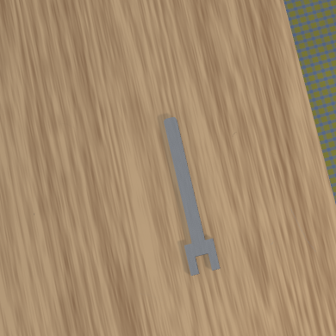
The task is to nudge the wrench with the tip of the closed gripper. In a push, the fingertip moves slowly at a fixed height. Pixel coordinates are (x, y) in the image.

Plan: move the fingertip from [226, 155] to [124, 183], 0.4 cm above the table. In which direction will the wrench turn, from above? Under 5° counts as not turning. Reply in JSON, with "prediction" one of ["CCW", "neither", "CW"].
{"prediction": "CCW"}
